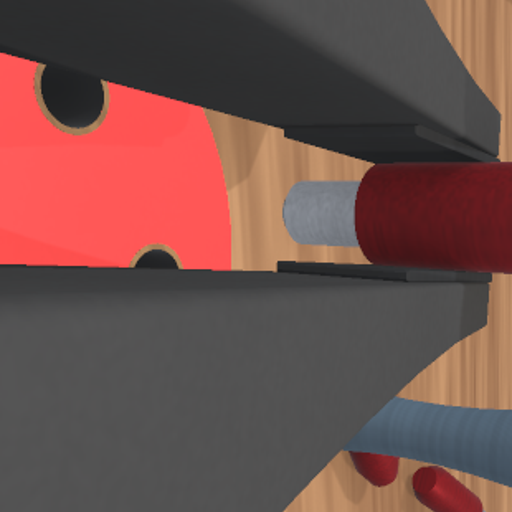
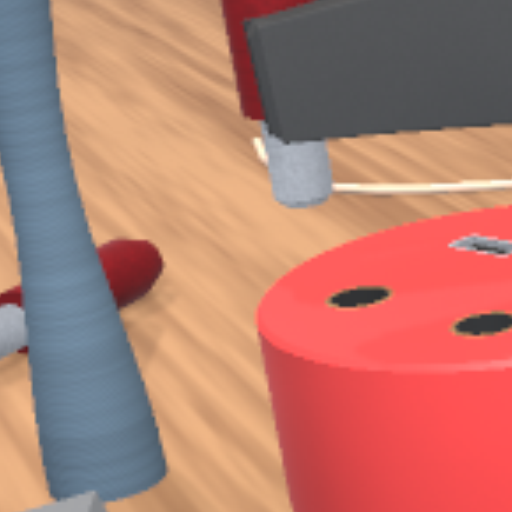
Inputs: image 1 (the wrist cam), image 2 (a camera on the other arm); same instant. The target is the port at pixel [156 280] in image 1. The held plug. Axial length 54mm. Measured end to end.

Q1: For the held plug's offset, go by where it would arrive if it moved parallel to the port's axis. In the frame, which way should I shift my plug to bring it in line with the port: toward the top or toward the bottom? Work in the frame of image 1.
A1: bottom

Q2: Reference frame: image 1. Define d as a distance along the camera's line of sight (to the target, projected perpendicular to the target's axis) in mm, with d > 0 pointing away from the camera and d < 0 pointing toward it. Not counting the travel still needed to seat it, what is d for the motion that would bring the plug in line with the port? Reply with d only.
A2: -7

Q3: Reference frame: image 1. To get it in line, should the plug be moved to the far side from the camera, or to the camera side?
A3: To the camera side, 7 mm.
